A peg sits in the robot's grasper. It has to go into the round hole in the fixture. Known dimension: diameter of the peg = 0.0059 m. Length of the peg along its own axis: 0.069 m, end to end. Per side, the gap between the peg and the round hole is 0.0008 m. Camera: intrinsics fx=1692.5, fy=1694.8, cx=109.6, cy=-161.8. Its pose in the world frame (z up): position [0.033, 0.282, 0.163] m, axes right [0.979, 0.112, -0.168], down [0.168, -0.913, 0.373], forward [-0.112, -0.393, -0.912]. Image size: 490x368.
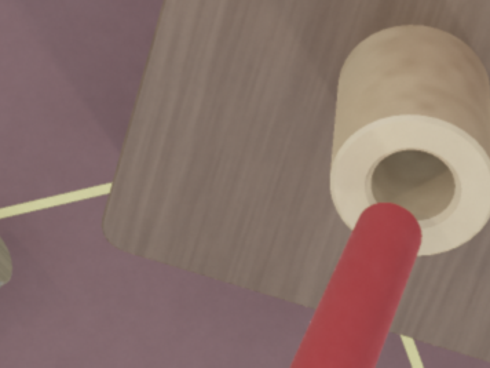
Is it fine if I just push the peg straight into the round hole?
Not yet. Swing the peg's back end 10° to the right and 6° further from the camera, pivoting on its tip. Move the peg 2.0 mm to the right and 2.9 mm nearer to the camera. Then push it straight in.
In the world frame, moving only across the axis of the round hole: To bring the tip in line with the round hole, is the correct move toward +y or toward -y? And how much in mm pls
+y, 3.2 mm
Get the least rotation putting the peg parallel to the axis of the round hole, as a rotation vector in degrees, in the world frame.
[5, 11, 0]
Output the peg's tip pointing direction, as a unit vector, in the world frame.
[0.19, -0.08, -0.98]
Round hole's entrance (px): [412, 188]
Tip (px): [388, 232]
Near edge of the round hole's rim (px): [413, 152]
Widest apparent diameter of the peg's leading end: 68 px
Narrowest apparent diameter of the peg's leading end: 58 px
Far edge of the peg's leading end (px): [387, 262]
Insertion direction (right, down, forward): [0.17, -0.37, 0.91]
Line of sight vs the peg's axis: 30°
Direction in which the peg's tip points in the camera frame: [0.34, -0.26, 0.90]
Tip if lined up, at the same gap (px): [412, 206]
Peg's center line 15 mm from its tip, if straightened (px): [385, 341]
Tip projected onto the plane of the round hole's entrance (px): [389, 215]
